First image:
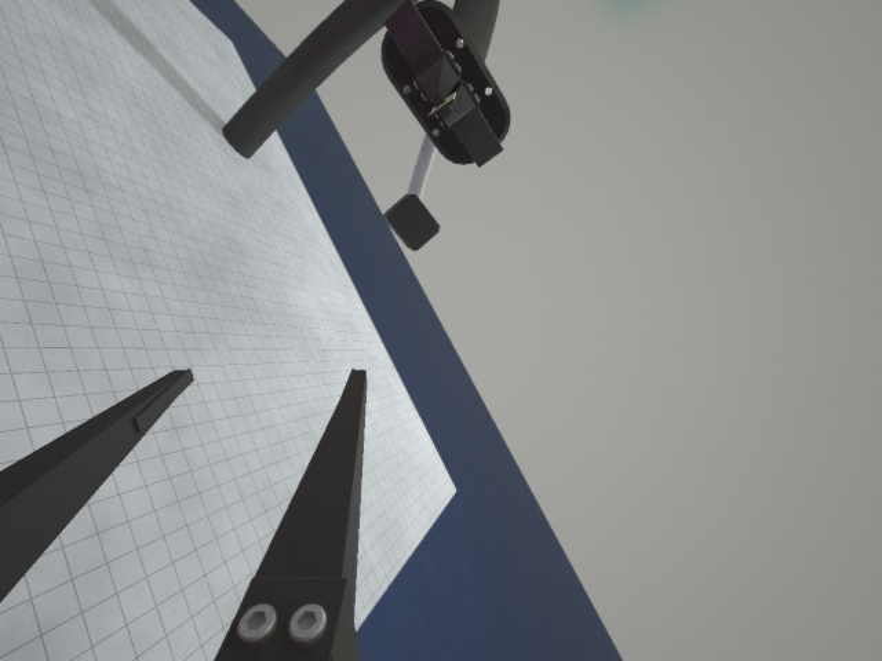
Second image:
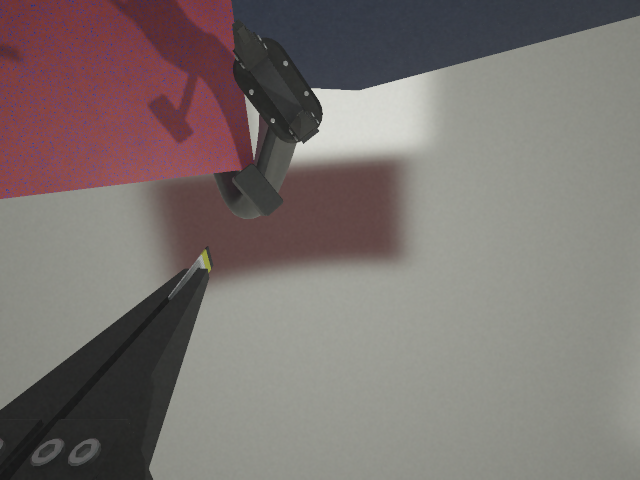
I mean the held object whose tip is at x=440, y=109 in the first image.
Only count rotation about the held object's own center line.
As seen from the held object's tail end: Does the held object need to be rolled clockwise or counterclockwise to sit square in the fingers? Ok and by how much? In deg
4° clockwise
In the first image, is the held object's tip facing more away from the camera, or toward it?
Toward
